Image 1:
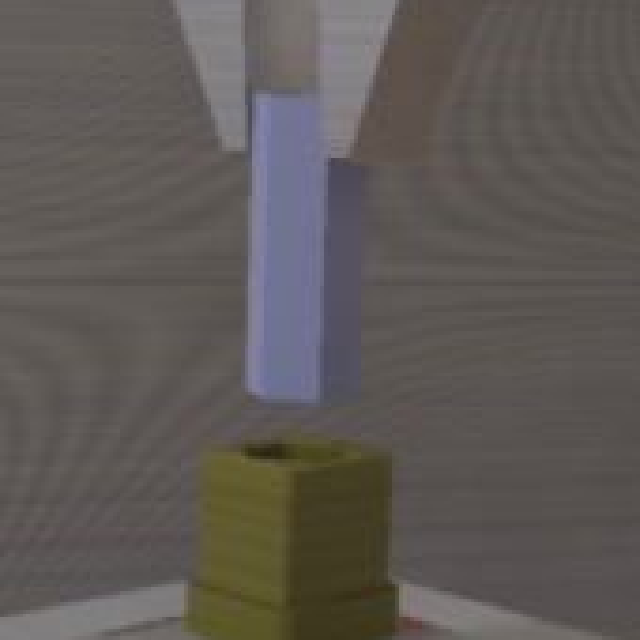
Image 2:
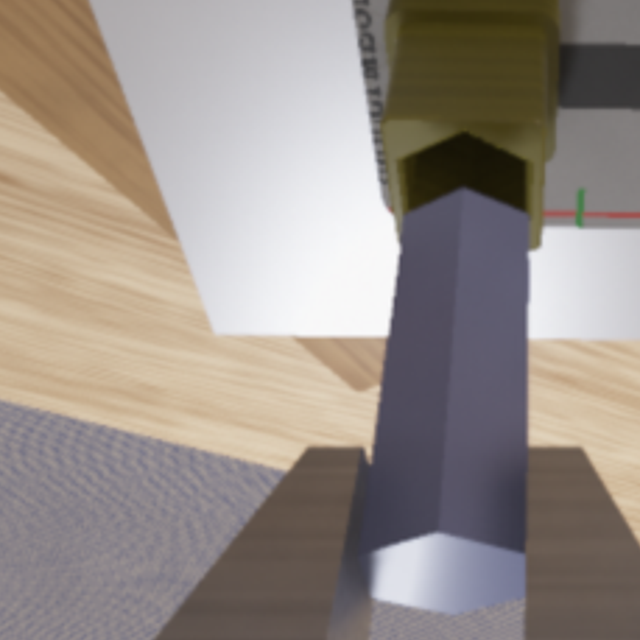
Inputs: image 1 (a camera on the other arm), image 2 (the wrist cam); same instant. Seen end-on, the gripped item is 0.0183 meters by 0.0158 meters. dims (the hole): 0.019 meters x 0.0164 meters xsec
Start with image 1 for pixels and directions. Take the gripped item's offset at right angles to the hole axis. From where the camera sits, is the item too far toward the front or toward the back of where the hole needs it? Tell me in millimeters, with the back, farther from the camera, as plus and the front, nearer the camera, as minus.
-0.7 mm
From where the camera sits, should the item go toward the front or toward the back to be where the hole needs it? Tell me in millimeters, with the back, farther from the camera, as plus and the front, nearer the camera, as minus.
+0.7 mm
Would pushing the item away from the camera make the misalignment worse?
No
